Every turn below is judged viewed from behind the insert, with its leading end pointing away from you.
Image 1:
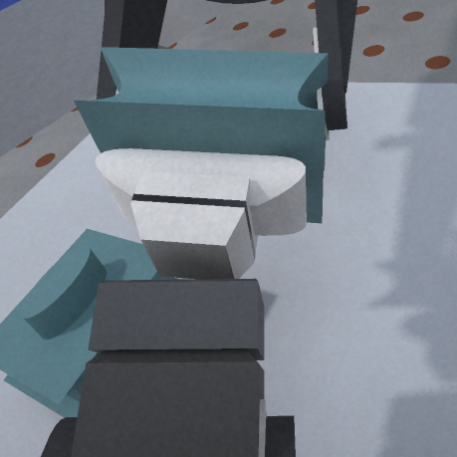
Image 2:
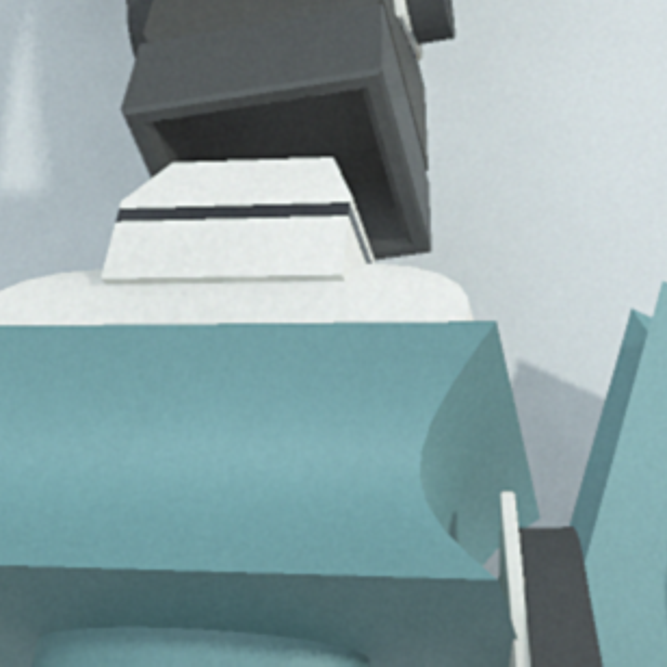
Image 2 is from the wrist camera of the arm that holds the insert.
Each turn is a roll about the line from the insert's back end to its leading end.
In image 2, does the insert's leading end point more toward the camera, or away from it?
Away
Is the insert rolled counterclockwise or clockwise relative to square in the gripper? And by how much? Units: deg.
Counterclockwise, 7°
